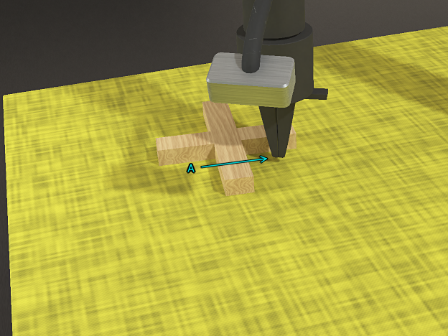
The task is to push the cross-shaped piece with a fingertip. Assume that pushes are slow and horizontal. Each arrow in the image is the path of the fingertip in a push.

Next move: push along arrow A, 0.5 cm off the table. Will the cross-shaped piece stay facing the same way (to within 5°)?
No.
